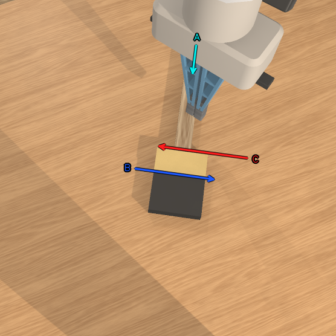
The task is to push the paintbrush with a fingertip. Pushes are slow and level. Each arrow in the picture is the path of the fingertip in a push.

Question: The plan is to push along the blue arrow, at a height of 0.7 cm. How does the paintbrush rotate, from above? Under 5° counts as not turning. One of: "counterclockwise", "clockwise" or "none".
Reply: counterclockwise
